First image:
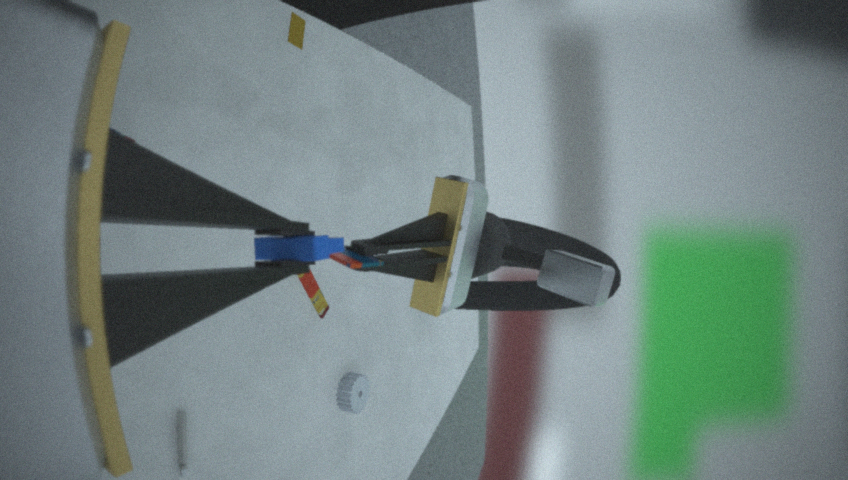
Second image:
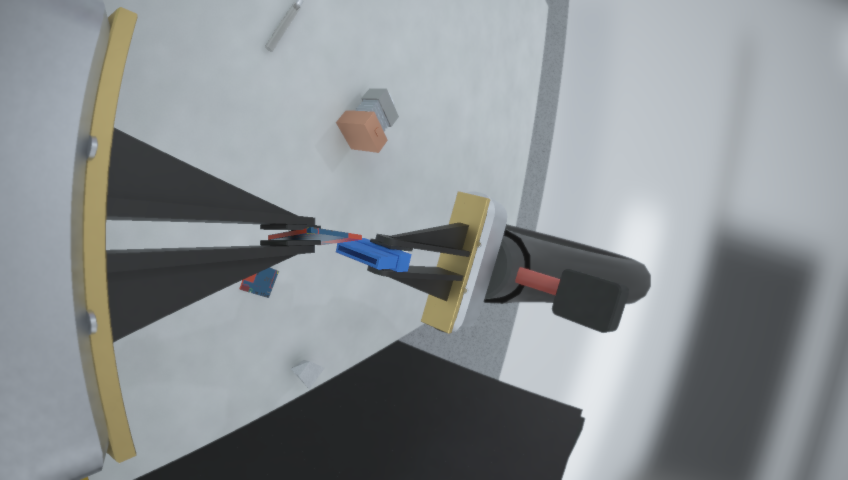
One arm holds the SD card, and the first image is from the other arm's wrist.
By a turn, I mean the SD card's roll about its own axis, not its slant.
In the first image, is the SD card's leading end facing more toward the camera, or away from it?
toward
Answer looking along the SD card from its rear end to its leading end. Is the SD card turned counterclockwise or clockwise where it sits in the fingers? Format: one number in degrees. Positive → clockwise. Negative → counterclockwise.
-7
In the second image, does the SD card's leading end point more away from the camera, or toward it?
away
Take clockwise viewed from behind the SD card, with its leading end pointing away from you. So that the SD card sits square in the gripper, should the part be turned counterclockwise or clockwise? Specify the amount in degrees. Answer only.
clockwise, 7°
